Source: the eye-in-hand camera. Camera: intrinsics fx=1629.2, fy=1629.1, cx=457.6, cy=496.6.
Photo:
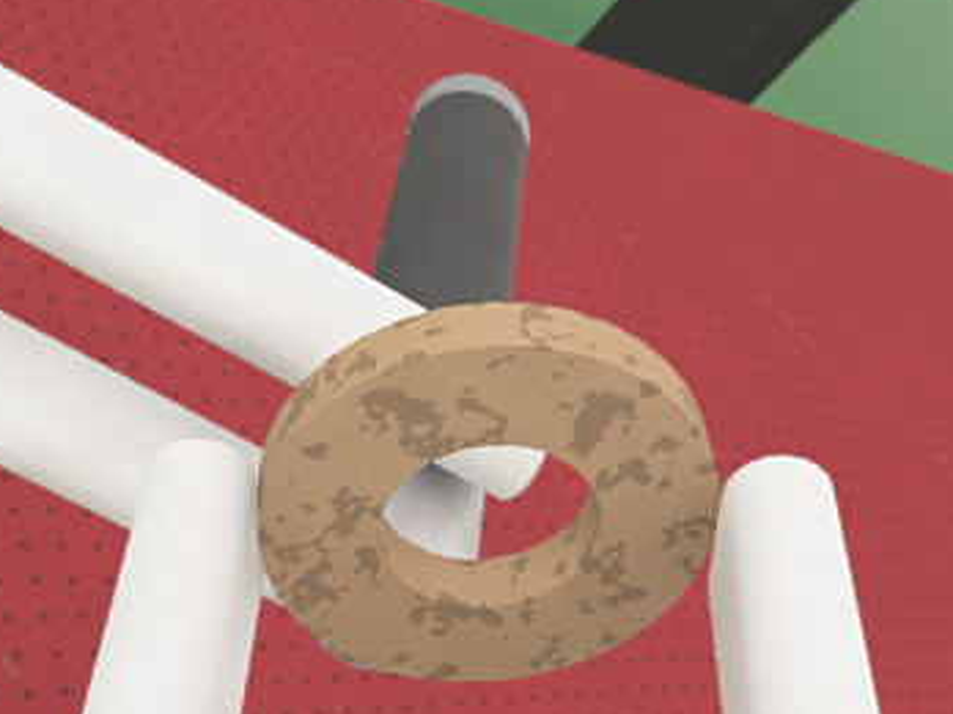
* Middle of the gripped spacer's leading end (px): (484, 482)
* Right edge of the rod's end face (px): (450, 629)
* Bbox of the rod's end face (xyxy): [314, 565, 450, 671]
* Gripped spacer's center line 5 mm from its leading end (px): (489, 521)
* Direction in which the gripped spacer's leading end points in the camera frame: [-0.08, -0.68, 0.73]
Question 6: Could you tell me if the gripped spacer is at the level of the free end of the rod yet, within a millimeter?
No
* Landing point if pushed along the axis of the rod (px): (493, 403)
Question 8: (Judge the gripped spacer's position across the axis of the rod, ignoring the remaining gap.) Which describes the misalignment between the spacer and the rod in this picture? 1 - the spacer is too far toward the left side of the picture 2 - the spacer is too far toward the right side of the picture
2
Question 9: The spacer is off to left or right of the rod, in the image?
Right
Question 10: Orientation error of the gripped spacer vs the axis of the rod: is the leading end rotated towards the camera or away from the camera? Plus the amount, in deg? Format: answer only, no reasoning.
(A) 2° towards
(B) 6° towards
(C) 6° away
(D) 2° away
B
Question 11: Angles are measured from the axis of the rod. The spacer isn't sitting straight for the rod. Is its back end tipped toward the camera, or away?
Away
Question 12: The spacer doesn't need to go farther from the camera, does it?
Yes, it does.
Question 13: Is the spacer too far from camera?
No
